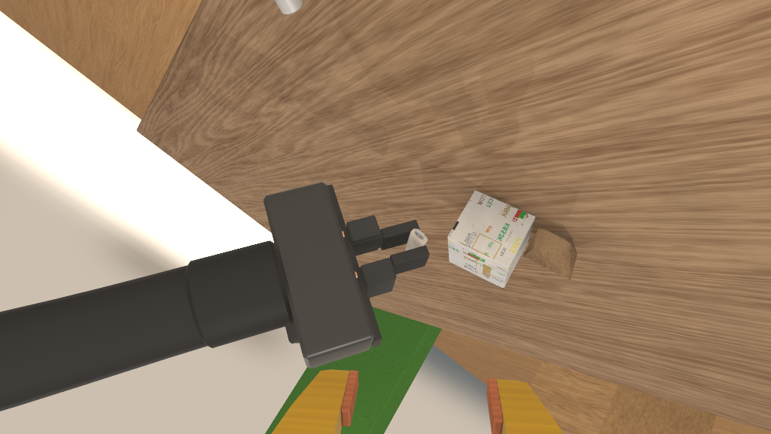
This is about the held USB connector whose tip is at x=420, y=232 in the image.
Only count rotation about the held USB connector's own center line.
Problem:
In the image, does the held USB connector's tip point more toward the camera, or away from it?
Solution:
Toward
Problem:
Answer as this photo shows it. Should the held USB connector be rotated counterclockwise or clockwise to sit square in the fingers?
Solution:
Clockwise
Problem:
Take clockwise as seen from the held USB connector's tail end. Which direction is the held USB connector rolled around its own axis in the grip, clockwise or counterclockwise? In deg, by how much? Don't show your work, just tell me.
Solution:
Clockwise, 31°
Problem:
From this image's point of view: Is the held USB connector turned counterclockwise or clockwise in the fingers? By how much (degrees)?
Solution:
Counterclockwise, 31°
